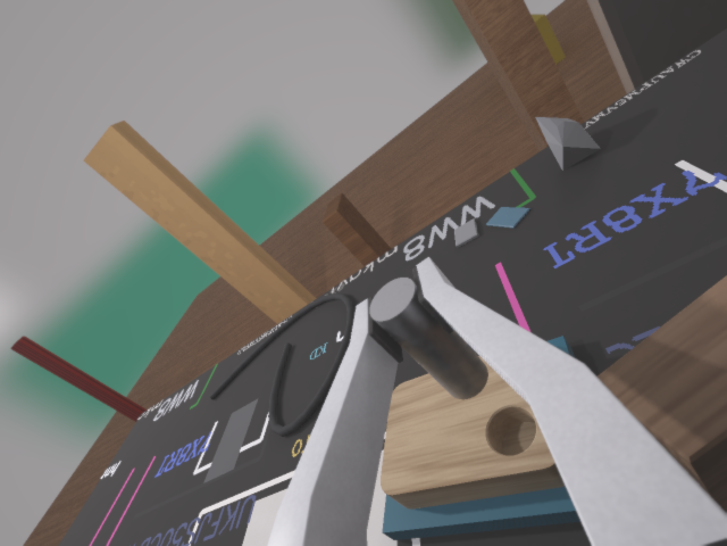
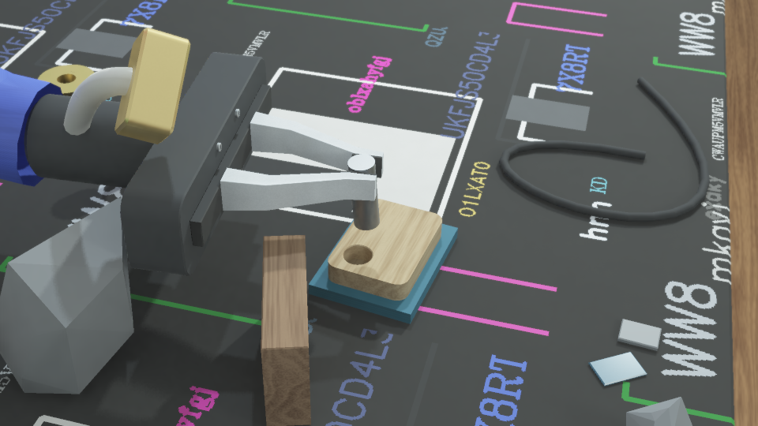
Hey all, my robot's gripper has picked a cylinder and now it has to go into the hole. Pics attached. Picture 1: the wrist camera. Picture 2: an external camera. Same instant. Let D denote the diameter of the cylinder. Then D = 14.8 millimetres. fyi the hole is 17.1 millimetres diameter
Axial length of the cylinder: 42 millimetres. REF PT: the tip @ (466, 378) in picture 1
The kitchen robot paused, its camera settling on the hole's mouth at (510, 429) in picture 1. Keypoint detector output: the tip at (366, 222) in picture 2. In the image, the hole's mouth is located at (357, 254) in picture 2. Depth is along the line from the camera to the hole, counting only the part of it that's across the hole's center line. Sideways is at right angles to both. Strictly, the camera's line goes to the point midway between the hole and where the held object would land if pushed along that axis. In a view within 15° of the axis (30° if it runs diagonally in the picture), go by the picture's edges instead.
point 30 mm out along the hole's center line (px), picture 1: (462, 380)
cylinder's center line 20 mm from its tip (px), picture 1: (434, 343)
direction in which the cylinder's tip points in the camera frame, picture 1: [0.61, 0.64, 0.48]
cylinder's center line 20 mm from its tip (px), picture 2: (364, 194)
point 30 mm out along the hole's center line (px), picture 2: (358, 214)
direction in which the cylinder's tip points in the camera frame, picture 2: [0.06, 0.77, 0.63]
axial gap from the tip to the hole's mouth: 25 mm
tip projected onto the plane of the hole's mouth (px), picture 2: (366, 255)
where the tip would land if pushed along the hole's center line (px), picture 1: (504, 417)
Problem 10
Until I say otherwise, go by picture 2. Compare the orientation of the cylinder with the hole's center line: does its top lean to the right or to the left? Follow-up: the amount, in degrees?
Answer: 5 degrees left
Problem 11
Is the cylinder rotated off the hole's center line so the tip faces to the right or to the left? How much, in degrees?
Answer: 5 degrees right
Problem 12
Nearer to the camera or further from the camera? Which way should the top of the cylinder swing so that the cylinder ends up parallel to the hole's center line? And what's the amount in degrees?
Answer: 1 degree further
